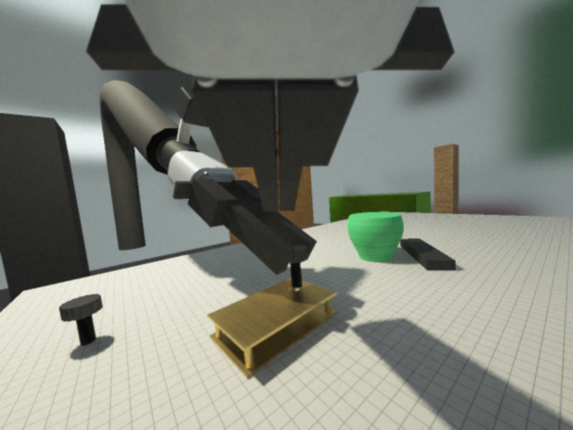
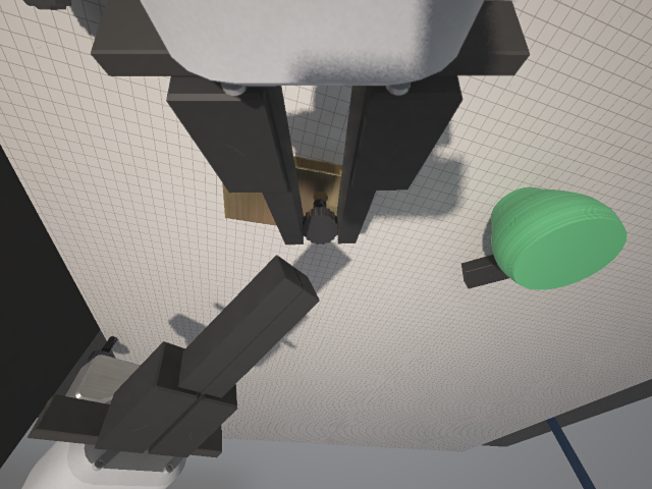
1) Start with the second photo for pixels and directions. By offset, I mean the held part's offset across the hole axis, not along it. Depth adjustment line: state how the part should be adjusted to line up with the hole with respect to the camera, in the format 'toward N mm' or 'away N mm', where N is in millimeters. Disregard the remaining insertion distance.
toward 3 mm

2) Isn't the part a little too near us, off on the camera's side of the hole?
No

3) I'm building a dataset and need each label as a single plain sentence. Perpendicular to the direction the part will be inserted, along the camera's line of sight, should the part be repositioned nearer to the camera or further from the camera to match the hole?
It should be repositioned nearer to the camera.
